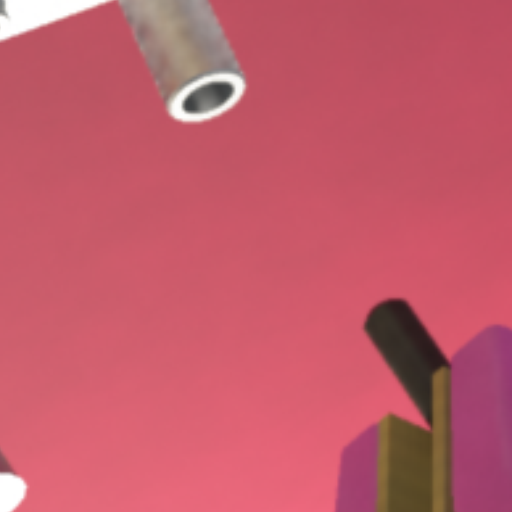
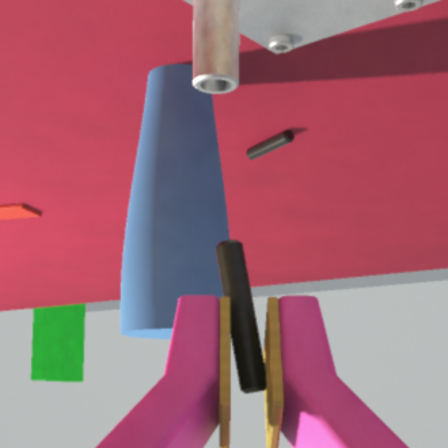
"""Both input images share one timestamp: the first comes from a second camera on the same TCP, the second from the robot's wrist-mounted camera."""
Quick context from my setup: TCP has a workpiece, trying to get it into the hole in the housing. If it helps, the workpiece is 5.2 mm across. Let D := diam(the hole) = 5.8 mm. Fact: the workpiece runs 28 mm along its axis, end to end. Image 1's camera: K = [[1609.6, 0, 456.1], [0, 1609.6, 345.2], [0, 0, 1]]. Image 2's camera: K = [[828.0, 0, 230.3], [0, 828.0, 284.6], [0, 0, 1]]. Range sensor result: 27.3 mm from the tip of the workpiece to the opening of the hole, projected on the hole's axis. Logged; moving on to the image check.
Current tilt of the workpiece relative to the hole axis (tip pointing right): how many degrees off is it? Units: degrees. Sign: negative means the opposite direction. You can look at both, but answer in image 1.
-8
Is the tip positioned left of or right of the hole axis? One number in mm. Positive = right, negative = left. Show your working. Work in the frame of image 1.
Tip at (382, 310), hole at (208, 97)
Gap along the axis ≈ 27.3 mm
Pushed straight in, it lands at (274, 86)
Its miss has a component of 64.2 px right
Scale that way ≈ 9.83 px/mm
Offset = 64.2 / 9.83 = 6.5 mm
=> 6.5
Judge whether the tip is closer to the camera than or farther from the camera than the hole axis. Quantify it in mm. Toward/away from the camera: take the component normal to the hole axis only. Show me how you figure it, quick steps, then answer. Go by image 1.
Image 1: tip at (382, 310), hole at (208, 97)
Image 2: tip at (228, 242), hole at (215, 85)
Let g be the gap along the axis, d the offset away from image 1's camera, and s the offset to the right in image 1
s ≈ 6.5 mm
In image 1 it looks 25.4 mm out along the axis: 0.87 g + 0.49 d - 0.01 s = 25.4
In image 2 it looks 2.4 mm across the axis (right is positive): -0.67 d + 0.74 s = 2.4
Solving: g = 27.2 mm, d = 3.6 mm
=> 3.6 mm farther
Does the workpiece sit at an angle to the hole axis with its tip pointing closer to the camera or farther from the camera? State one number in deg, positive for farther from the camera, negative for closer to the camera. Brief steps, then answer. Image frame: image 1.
Tip at (382, 310)
10 mm back along its center line: (435, 388)
If it were straight, that would be at (424, 398)
The difference has a component of 3.6 px closer to the camera
At about 3.05 px/mm, that's 3.6 / 3.05 = 1.2 mm
Its back end leans asin(1.2 / 10) = 7° that way, so its tip points farther from the camera
=> 7
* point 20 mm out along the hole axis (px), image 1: (285, 263)
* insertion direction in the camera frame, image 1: [-0.42, -0.85, 0.31]
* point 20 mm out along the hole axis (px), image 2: (215, 193)
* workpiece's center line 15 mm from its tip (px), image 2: (242, 322)
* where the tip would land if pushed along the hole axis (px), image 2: (228, 100)
